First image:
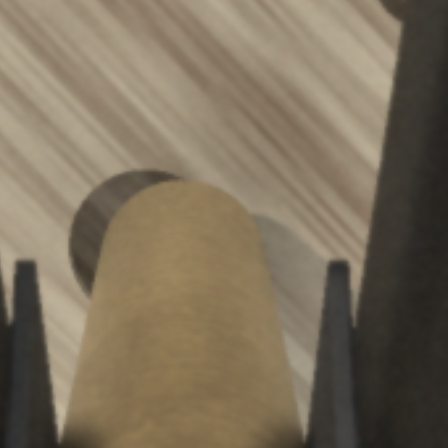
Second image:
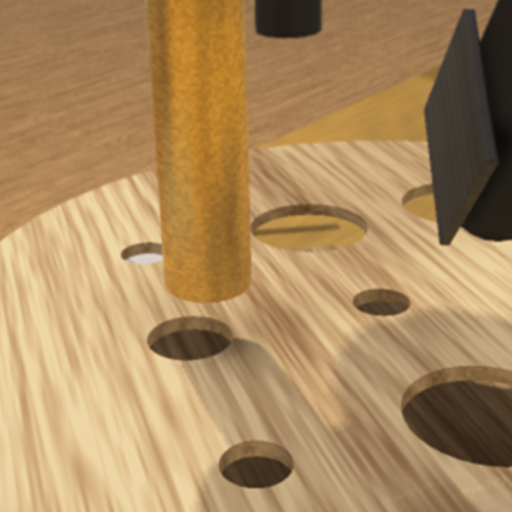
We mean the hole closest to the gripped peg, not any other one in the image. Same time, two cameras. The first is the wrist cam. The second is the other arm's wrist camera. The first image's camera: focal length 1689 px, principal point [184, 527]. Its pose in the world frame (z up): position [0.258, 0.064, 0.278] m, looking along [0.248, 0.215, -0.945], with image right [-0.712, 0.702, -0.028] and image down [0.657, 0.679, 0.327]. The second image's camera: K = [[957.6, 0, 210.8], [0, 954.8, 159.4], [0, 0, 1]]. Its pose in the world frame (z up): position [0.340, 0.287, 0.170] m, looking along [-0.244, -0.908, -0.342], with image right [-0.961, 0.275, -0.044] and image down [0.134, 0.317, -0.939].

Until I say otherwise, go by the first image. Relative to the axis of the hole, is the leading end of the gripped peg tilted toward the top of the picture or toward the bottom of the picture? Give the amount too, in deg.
up, 2 deg
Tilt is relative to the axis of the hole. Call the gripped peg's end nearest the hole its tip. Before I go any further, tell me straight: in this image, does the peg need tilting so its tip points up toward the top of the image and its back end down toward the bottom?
No
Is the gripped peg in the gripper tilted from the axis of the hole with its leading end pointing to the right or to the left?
left
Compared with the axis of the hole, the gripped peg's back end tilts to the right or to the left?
right
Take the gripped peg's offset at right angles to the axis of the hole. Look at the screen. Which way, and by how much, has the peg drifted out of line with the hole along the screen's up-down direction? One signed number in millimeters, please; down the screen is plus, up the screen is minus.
-1.0 mm
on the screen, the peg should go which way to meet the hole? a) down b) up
a
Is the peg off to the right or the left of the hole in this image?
The right
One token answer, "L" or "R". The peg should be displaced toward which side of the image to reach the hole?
L
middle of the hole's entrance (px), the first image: [146, 248]
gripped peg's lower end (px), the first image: [183, 262]
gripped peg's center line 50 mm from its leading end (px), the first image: [182, 374]
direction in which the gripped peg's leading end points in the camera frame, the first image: [0.00, -0.37, 0.93]
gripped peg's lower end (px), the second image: [208, 280]
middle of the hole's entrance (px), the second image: [189, 337]
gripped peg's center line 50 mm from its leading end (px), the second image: [198, 81]
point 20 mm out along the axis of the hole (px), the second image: [185, 264]
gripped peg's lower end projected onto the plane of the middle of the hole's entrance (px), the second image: [211, 340]
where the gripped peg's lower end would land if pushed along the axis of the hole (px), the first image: [186, 241]
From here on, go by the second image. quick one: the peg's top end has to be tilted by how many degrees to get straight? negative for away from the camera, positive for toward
-3°
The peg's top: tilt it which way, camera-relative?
Away from the camera.
